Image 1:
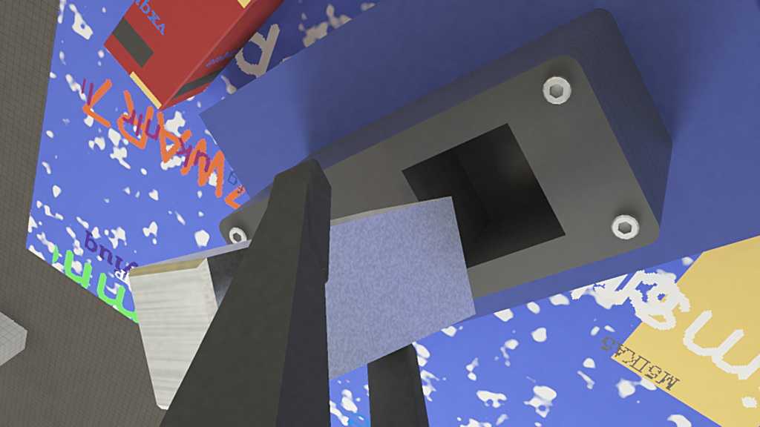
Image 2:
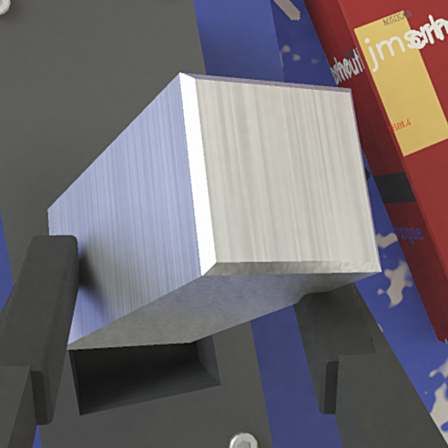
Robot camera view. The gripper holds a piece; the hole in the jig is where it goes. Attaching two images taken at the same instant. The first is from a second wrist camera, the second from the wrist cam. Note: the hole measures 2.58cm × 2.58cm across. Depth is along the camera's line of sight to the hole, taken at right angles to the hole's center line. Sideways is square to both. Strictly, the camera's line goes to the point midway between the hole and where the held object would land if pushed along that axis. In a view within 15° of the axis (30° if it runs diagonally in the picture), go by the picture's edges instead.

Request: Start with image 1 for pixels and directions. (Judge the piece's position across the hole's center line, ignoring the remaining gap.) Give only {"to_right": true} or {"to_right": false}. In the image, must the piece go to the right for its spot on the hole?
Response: {"to_right": true}
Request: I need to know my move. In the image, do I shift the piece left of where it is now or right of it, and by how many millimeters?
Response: Right of it, 3.1 mm
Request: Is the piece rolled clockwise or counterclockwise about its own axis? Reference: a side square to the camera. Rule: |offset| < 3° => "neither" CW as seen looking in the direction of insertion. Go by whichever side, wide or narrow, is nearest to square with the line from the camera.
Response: Clockwise
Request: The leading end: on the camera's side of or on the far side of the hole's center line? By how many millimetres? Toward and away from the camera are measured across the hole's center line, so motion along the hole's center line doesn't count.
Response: Far side, 10.7 mm
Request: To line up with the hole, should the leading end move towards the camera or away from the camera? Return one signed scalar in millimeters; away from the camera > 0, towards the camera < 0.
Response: -10.7
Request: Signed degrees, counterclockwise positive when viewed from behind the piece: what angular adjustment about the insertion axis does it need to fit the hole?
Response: +8
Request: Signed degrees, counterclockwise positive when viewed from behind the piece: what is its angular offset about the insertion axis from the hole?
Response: -8
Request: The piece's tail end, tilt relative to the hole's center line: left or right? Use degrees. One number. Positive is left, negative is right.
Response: 23
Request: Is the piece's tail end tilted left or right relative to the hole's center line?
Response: Left
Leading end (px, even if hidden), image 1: (422, 258)
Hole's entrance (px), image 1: (481, 201)
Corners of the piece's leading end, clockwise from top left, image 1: (376, 214), (451, 201), (473, 306), (396, 309)
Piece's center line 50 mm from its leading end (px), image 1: (208, 330)
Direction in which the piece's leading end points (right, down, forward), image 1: [0.69, -0.17, 0.71]
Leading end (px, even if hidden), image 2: (117, 278)
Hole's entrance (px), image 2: (138, 329)
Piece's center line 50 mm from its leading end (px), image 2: (263, 186)
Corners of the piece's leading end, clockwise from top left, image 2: (53, 217), (168, 219), (180, 337), (61, 343)
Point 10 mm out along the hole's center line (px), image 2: (143, 336)
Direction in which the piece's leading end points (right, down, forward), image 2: [-0.44, 0.30, 0.85]
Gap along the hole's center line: 13.5 mm
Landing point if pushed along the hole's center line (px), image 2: (113, 273)
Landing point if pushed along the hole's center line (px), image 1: (444, 229)
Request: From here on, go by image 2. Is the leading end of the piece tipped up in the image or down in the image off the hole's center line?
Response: Down
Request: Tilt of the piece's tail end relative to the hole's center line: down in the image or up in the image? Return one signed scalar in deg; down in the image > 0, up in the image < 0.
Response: -16
